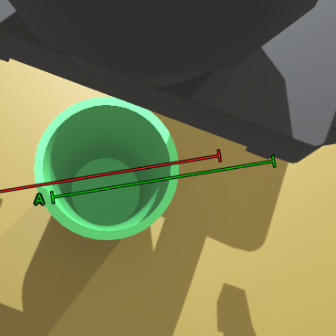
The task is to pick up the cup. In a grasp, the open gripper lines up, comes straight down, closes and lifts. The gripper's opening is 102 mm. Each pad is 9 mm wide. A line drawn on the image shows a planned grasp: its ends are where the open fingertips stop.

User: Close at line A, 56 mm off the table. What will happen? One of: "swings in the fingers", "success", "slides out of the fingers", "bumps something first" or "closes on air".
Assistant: bumps something first
